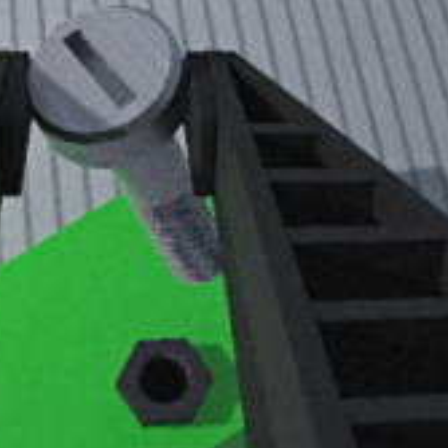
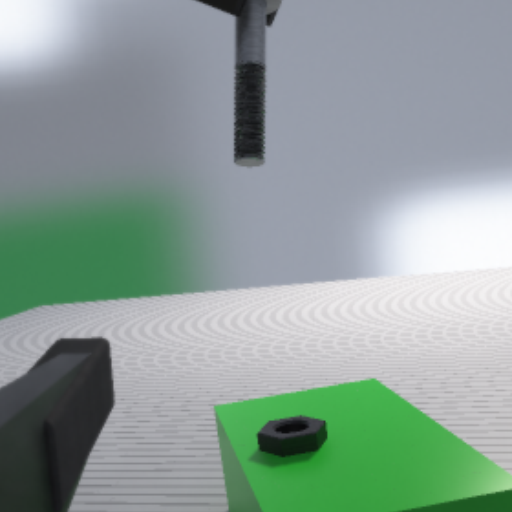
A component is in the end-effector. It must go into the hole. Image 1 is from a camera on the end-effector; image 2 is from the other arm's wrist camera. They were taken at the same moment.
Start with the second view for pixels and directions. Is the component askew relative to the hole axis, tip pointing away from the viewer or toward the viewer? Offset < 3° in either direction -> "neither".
Toward
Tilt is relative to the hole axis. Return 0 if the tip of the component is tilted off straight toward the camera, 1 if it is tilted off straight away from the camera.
0
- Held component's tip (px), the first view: (198, 257)
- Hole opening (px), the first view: (164, 378)
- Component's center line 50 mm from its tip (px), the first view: (115, 99)
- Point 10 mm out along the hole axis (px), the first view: (167, 367)
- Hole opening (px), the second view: (291, 426)
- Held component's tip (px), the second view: (249, 163)
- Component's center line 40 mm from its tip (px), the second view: (250, 35)
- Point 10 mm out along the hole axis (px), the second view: (287, 398)
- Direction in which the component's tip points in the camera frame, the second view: [-0.01, 1.00, -0.01]
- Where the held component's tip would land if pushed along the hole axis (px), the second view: (282, 427)
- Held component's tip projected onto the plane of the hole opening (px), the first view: (168, 390)
